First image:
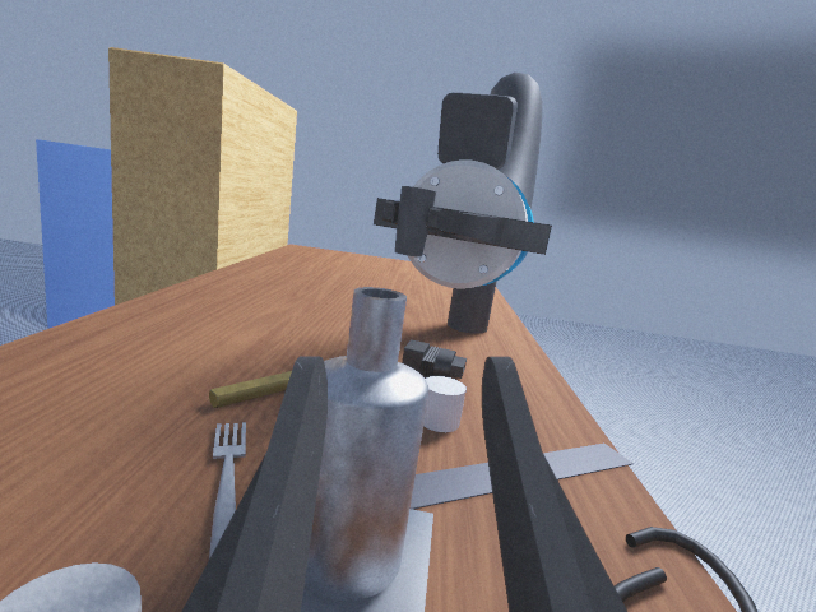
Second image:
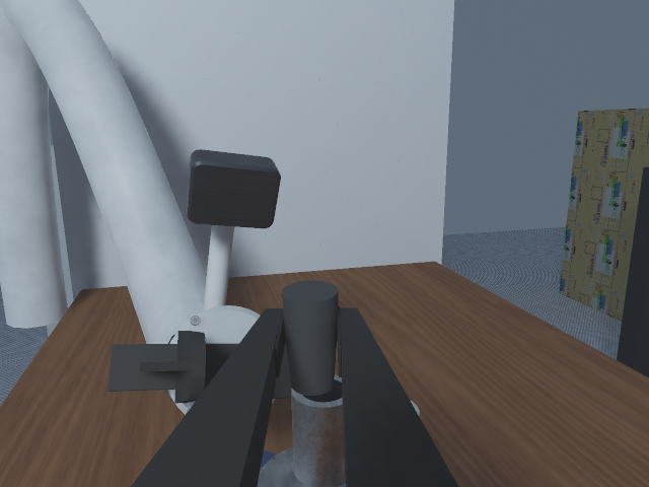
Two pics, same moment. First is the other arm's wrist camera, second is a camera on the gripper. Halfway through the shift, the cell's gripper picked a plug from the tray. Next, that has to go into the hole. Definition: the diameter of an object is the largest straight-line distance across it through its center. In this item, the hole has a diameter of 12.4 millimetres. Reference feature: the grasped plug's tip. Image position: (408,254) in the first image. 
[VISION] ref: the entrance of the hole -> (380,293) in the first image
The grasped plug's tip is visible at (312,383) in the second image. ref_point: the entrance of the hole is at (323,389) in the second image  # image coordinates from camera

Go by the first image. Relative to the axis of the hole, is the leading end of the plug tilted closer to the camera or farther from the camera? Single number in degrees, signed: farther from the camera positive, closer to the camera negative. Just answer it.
-3
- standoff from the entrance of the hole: 12 mm
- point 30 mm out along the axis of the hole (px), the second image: (322,283)
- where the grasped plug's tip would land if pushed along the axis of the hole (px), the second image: (313,428)

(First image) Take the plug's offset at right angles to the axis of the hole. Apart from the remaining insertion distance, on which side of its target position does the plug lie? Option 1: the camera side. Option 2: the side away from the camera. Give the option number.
2
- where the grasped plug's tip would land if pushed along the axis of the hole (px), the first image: (403,286)
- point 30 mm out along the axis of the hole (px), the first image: (392,199)
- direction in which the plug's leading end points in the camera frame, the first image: [-0.16, 0.97, 0.18]
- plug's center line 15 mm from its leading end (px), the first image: (415,211)
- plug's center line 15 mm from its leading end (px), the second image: (310,323)
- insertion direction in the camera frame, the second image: [0.01, 0.97, 0.23]

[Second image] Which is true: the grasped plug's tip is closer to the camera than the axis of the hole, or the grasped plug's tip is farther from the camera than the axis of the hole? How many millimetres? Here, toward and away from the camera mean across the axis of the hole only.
17 mm closer

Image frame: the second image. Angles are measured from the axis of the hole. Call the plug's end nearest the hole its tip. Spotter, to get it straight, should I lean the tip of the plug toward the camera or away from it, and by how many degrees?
Toward the camera, 4°

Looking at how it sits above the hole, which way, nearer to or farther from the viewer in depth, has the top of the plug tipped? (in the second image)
Toward the viewer
